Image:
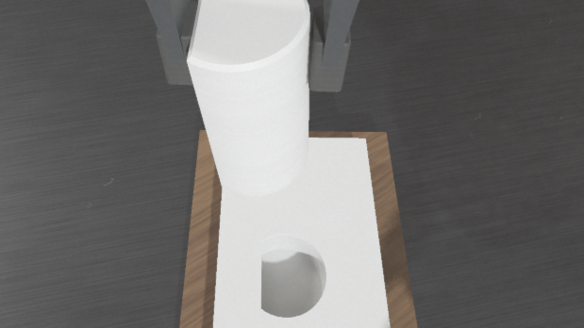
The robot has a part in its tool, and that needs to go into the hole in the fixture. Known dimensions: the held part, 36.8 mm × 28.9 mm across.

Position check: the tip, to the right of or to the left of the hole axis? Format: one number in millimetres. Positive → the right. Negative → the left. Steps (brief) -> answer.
Tip at (256, 149), hole at (285, 273)
Gap along the axis ≈ 86.2 mm
Pushed straight in, it lands at (257, 238)
Its miss has a component of 28.9 px to the left
Scale that way ≈ 2.11 px/mm
Offset = 28.9 / 2.11 = 13.7 mm
=> -13.7
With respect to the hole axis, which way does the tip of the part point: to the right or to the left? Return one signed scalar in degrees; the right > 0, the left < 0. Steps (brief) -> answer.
Tip at (256, 149)
50 mm back along its center line: (242, 58)
If it were straight, that would be at (254, 58)
The difference has a component of 11.4 px to the left
At about 3.6 px/mm, that's 11.4 / 3.6 = 3.2 mm
Its top leans asin(3.2 / 50) = 4° that way, so its tip points to the right
=> +4
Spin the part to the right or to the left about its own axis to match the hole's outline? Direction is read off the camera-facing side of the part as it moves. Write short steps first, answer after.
Across its tip, its midline runs from (219, 148) to (293, 150)
Matched to the hole, that would run from (218, 150) to (293, 148)
So it's rolled about 3° to the left
=> Right
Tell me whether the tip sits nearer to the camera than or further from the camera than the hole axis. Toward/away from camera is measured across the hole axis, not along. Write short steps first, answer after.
Tip at (256, 149), hole at (285, 273)
Gap along the axis ≈ 86.2 mm
Pushed straight in, it lands at (257, 238)
Its miss has a component of 33.2 px further from the camera
Scale that way ≈ 2.11 px/mm
Offset = 33.2 / 2.11 = 15.7 mm
=> Further
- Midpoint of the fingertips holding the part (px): (255, 69)
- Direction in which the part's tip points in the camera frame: [0.07, 0.62, 0.78]
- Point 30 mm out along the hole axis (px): (287, 251)
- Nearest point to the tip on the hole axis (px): (294, 192)
